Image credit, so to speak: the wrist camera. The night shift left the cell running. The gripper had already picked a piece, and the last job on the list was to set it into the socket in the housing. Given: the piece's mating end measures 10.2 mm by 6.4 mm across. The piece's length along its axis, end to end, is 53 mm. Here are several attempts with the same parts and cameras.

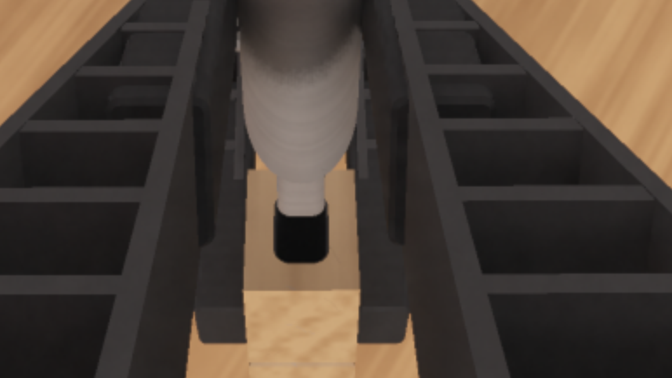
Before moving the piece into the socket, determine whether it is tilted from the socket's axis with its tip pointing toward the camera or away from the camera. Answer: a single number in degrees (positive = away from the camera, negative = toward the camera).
0
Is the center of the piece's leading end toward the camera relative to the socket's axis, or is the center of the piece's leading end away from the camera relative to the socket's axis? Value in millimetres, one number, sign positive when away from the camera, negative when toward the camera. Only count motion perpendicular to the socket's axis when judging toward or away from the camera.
0
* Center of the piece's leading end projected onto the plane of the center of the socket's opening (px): (301, 227)

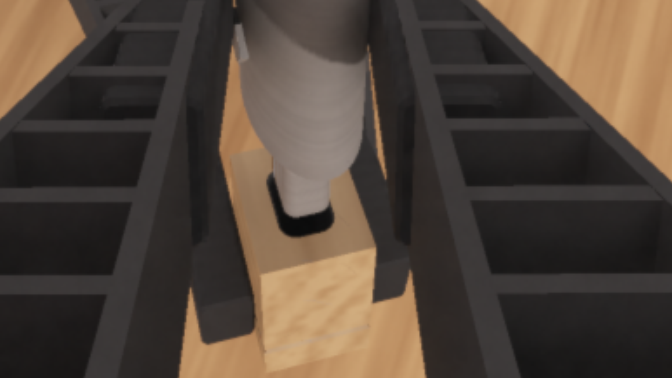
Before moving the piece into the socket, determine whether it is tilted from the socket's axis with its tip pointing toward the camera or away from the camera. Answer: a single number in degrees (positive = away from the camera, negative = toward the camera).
0
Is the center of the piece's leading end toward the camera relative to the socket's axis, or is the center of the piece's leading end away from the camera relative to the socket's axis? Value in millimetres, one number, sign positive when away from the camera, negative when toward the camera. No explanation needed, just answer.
0
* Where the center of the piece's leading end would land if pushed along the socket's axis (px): (300, 199)

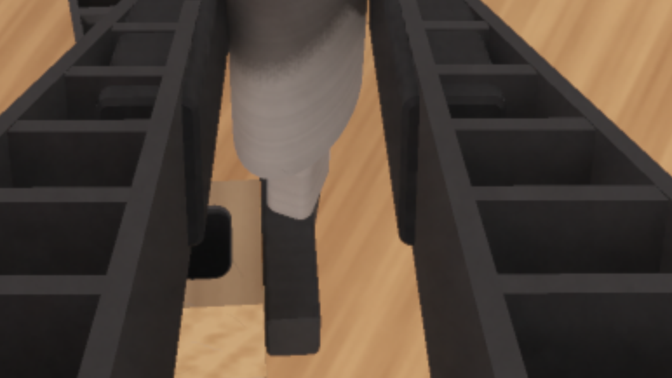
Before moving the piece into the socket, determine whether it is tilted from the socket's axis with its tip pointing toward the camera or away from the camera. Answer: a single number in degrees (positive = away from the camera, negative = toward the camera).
0
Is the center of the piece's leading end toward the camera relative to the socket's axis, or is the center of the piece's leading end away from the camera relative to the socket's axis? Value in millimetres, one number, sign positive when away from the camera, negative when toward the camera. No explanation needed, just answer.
2
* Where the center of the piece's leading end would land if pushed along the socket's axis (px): (298, 219)

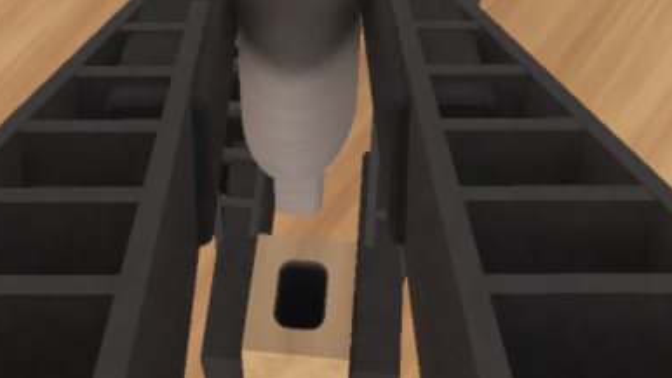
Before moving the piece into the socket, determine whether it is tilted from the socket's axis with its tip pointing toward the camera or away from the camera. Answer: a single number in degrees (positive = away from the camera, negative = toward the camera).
0
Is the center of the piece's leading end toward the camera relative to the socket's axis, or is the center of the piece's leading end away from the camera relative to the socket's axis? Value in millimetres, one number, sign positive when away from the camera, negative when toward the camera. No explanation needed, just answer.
0
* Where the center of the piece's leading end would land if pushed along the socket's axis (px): (301, 295)

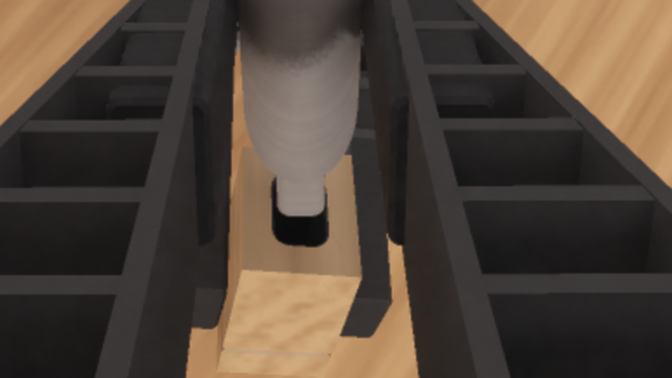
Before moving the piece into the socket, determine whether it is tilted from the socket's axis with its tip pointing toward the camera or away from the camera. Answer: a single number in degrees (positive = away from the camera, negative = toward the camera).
3
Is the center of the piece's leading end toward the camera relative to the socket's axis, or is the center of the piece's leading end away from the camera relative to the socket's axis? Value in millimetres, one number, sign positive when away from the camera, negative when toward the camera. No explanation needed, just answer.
2
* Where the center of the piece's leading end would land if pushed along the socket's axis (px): (297, 198)

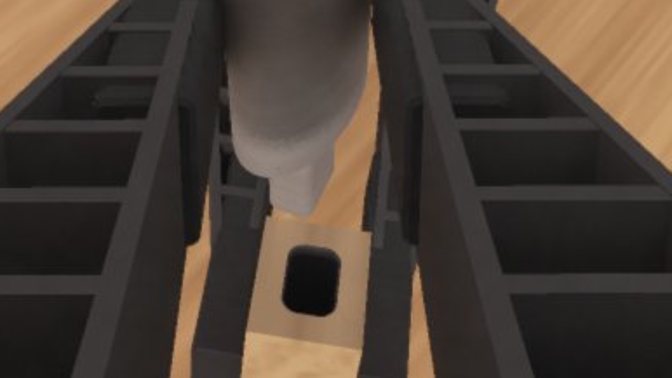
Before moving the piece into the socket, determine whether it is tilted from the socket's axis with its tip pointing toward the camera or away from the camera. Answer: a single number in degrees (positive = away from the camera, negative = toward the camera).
6
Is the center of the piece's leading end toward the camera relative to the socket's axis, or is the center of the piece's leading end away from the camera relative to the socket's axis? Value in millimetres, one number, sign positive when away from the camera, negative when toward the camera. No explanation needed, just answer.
3
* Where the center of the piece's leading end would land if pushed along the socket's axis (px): (292, 257)

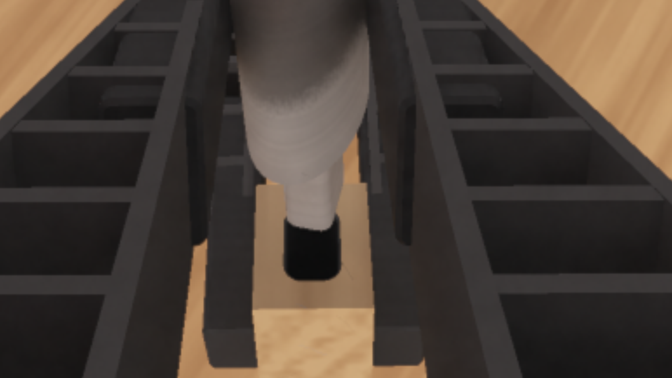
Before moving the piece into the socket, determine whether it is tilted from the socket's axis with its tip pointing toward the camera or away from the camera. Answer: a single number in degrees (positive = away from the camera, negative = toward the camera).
-2
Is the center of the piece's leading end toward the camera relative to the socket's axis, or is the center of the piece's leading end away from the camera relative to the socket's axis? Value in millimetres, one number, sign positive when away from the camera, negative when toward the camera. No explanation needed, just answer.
2
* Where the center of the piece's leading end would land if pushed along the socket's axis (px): (316, 229)

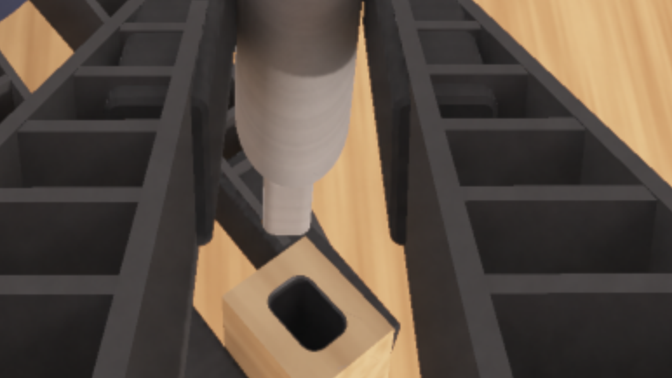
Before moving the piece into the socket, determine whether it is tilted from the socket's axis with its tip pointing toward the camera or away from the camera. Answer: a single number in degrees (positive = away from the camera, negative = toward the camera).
-3
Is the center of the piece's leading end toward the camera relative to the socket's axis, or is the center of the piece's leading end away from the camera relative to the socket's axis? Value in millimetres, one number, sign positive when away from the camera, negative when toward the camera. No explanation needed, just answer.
4
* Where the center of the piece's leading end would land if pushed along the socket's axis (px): (285, 289)
